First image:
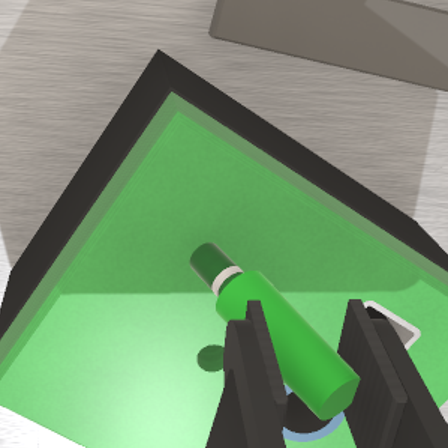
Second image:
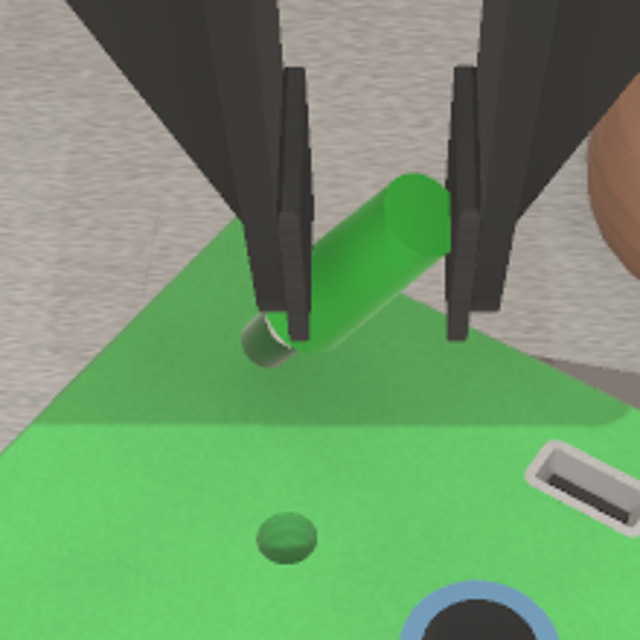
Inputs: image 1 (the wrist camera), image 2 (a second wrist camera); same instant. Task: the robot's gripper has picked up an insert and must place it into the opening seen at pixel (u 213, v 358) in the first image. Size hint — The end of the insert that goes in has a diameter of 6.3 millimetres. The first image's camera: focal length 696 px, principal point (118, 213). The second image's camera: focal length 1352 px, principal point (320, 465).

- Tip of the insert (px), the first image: (202, 255)
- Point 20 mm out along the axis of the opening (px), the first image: (228, 426)
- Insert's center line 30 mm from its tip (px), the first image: (314, 371)
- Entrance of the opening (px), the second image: (287, 538)
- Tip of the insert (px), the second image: (264, 343)
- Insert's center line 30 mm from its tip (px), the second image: (392, 239)
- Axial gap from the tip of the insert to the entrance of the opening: 0.0029 m
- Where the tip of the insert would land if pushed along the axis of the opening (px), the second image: (266, 359)
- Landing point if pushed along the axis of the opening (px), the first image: (201, 248)
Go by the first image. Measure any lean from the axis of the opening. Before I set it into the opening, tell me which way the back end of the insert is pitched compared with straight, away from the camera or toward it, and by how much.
Away from the camera by 23.2°
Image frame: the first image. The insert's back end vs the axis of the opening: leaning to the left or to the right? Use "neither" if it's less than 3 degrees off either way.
Right
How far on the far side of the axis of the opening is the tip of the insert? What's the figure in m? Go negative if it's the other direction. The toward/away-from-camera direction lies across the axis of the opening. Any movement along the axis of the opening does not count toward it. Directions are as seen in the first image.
-0.0249
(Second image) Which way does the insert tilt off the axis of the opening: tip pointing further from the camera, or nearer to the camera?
Further
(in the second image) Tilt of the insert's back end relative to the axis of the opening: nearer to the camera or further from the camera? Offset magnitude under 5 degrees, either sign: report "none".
Nearer
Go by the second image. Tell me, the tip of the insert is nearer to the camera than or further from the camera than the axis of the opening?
Further
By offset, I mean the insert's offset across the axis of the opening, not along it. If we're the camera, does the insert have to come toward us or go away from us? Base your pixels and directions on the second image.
toward us
